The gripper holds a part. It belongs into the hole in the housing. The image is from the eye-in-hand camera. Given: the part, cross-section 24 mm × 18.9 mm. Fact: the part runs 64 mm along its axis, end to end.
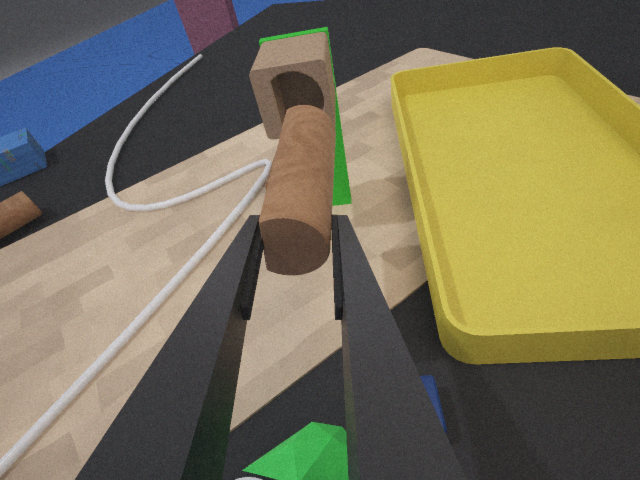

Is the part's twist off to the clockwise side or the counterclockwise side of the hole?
clockwise
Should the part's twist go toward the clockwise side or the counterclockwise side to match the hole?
counterclockwise
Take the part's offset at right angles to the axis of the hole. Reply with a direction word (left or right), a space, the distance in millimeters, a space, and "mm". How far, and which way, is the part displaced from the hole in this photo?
right 6 mm
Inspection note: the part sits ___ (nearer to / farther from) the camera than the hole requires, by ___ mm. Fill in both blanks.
Farther from, 1 mm
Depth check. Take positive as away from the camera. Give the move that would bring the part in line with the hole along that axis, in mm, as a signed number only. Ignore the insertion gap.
-1
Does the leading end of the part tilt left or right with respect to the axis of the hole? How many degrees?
Right, 1°
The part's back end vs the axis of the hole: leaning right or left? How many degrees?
Left, 1°
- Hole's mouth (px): [294, 102]
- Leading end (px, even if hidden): [305, 133]
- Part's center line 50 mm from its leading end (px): [292, 216]
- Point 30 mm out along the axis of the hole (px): [287, 138]
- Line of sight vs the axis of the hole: 26°
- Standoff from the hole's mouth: 22 mm
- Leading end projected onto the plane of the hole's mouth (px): [308, 107]
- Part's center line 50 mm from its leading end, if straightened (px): [295, 217]
